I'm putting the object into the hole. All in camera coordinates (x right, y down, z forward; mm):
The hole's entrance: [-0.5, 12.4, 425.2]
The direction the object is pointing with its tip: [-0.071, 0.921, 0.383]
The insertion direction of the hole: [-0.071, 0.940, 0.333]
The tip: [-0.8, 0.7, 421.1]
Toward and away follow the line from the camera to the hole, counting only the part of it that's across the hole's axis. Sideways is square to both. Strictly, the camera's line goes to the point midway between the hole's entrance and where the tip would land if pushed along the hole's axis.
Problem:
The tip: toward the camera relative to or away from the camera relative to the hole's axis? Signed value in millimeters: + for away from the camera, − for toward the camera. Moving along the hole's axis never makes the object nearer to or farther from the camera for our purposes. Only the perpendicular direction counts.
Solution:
0

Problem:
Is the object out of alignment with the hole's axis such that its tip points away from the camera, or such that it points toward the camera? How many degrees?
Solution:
Away, 3 deg

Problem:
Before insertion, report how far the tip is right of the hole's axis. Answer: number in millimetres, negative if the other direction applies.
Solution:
-1
